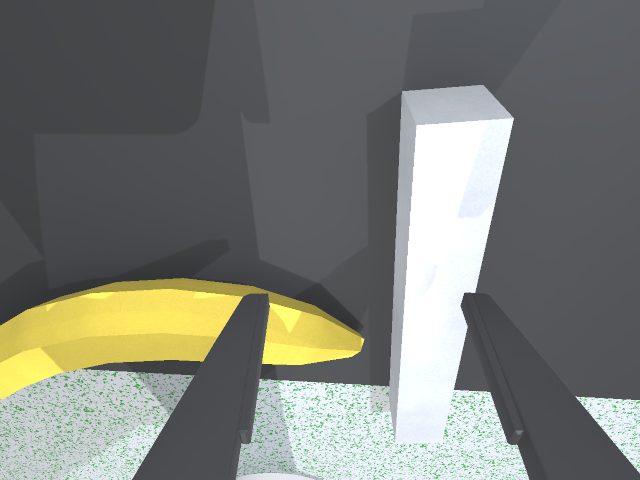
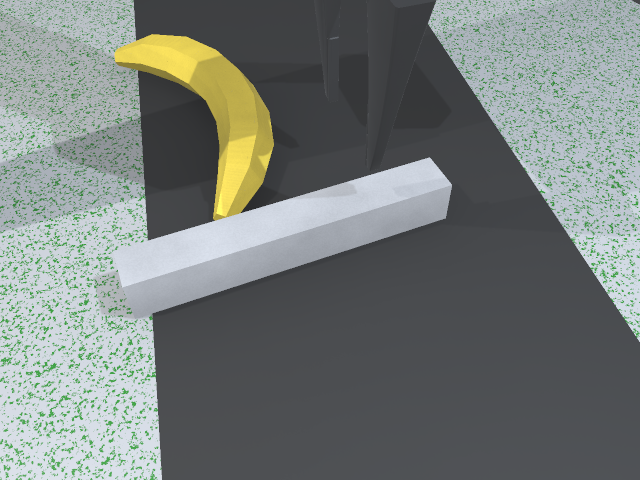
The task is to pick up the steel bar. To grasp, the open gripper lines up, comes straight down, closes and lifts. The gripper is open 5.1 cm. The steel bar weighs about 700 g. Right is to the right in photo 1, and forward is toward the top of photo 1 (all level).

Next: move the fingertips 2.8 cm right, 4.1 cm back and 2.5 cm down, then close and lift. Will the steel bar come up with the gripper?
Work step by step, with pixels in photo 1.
Open fingertips: (358, 325) and (494, 325)
Their height above the table: 1.8 cm
Way in: clear.
The fingers overlap it by 0.6 cm from their tips.
Width at the pads: 2.3 cm
Once gripped, the pads press on it head-on.
Weight: about 700 g
Center of mass: (427, 312), 0.1 cm horizontally from the middle of where it's gripped
The pads can hold that.
Answer: Yes.

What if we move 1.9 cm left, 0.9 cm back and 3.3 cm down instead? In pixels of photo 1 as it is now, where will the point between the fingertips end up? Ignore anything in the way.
(300, 244)

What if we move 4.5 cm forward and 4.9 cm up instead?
(430, 348)
